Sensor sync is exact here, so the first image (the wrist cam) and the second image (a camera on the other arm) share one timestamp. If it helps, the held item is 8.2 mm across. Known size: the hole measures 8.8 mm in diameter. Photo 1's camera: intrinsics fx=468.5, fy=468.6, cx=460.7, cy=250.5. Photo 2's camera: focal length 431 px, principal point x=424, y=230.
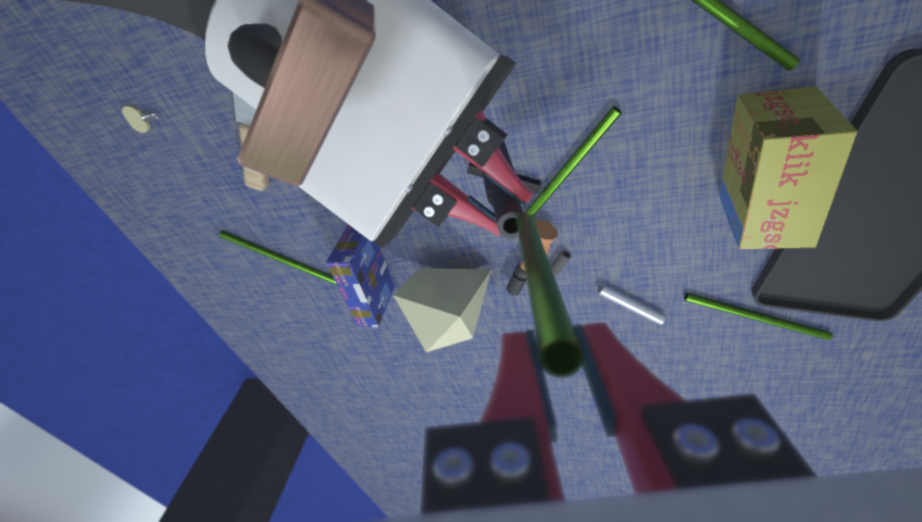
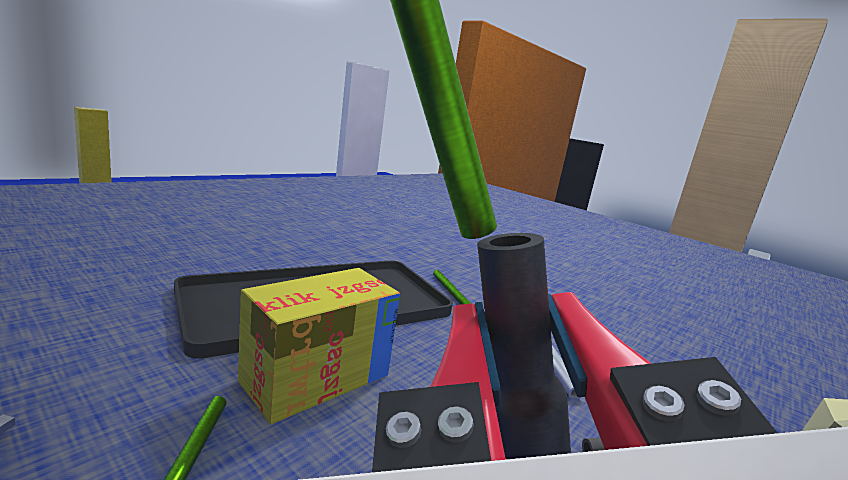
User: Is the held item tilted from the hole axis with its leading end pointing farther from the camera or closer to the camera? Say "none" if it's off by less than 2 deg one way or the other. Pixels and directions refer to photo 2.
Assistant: Farther

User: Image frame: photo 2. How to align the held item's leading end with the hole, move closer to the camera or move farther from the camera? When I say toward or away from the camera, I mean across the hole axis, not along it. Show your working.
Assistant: Photo 2: leading end at x=478, y=229, hole at x=510, y=240
Photo 1: leading end at x=525, y=221, hole at x=511, y=225
Let g be the gap along the axis, d the offset away from photo 2's camera, and s the offset to the right in photo 2
s ≈ -6.4 mm
In photo 2 it looks 3.1 mm out along the axis: 0.97 g + 0.25 d + 0.01 s = 3.1
In photo 1 it looks -0.3 mm out along the axis: 0.48 g + 0.73 d + 0.48 s = -0.3
Solving: g = 2.7 mm, d = 2.0 mm
Answer: Closer

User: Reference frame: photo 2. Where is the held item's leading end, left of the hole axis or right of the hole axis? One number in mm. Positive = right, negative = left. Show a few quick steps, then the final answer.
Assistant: Leading end at x=478, y=229, hole at x=510, y=240
Gap along the axis ≈ 2.8 mm
Pushed straight in, it lands at x=480, y=241
Its miss has a component of 29.8 px left
Scale that way ≈ 4.66 px/mm
Offset = 29.8 / 4.66 = 6.4 mm
Answer: -6.4
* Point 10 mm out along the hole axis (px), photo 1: x=514, y=235
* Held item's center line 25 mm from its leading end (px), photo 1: x=528, y=233
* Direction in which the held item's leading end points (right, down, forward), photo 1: [0.08, -0.26, 0.96]
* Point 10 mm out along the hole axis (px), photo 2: x=505, y=194
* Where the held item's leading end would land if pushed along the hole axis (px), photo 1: x=524, y=219
